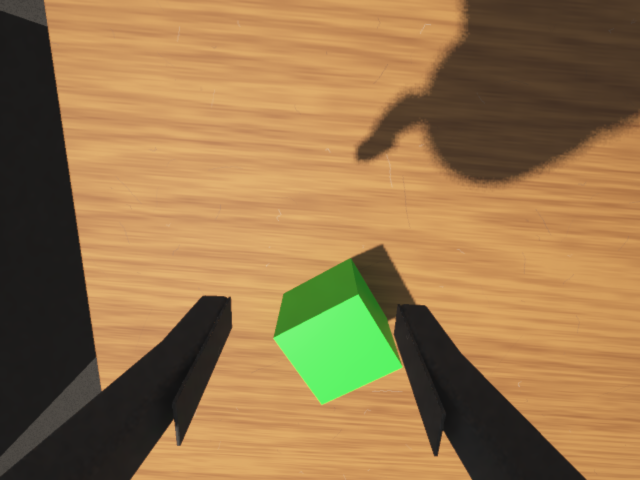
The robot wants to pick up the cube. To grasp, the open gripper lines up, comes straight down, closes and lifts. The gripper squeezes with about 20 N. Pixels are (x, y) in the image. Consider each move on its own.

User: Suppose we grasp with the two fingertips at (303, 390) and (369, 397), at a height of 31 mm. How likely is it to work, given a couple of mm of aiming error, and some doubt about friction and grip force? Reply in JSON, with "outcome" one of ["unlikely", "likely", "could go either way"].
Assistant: {"outcome": "unlikely"}

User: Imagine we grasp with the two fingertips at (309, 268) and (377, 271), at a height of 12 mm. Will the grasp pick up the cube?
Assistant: No
